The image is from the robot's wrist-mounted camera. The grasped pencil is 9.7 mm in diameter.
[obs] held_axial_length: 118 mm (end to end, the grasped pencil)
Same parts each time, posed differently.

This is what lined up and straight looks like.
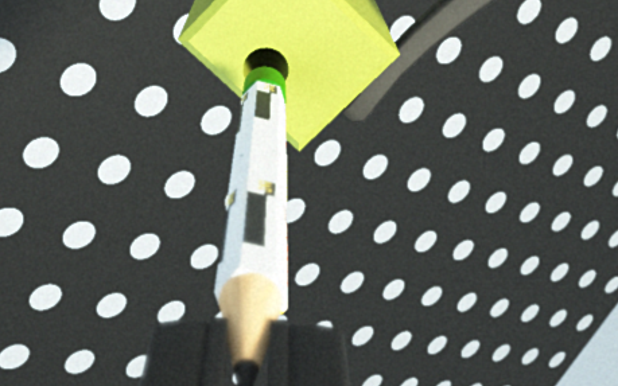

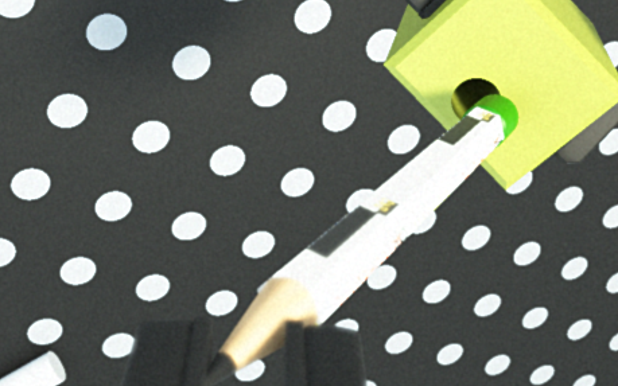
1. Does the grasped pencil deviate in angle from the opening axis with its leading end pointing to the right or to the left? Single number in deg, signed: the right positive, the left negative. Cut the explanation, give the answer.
16
